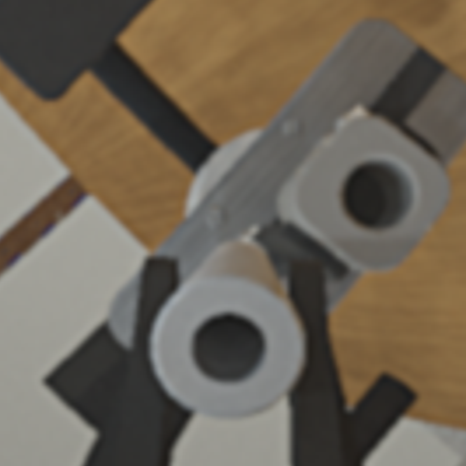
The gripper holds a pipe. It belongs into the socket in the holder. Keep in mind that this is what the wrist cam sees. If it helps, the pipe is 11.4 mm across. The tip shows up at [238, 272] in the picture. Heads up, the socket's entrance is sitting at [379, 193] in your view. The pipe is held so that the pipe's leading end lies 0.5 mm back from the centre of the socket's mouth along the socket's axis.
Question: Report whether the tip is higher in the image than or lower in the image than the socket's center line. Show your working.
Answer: Tip at [238, 272], socket at [379, 193]
Gap along the axis ≈ 0.5 mm
Pushed straight in, it lands at [238, 272]
Its miss has a component of 76.9 px down in the image
Scale that way ≈ 5.52 px/mm
Offset = 76.9 / 5.52 = 13.9 mm
=> Lower
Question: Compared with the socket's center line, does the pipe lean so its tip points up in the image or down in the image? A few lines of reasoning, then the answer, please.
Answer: Tip at [238, 272]
50 mm back along its center line: [235, 295]
If it were straight, that would be at [258, 282]
The difference has a component of 12.6 px down in the image
At about 7.73 px/mm, that's 12.6 / 7.73 = 1.6 mm
Its rear end leans asin(1.6 / 50) = 2° that way, so its tip points up in the image
=> Up
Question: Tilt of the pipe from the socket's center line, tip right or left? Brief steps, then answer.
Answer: Tip at [238, 272]
50 mm back along its center line: [235, 295]
If it were straight, that would be at [258, 282]
The difference has a component of 23.4 px left
At about 8.08 px/mm, that's 23.4 / 8.08 = 2.9 mm
Its rear end leans asin(2.9 / 50) = 3° that way, so its tip points right
=> Right
